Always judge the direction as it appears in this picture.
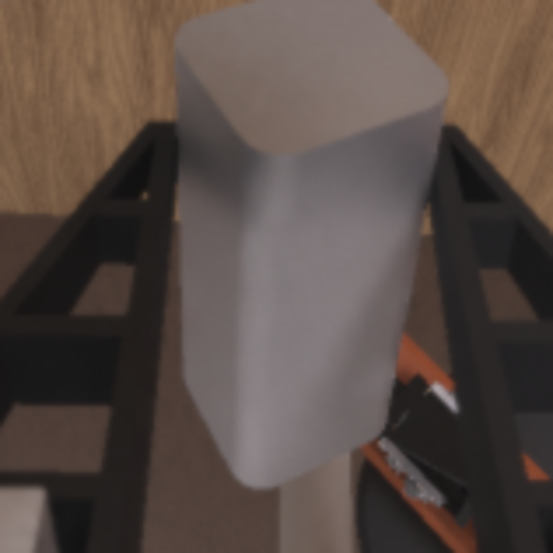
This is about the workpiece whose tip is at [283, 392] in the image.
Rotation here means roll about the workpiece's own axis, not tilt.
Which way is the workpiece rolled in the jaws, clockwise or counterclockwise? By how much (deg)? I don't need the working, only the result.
counterclockwise, 28.2°

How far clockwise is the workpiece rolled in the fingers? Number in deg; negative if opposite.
-28.2
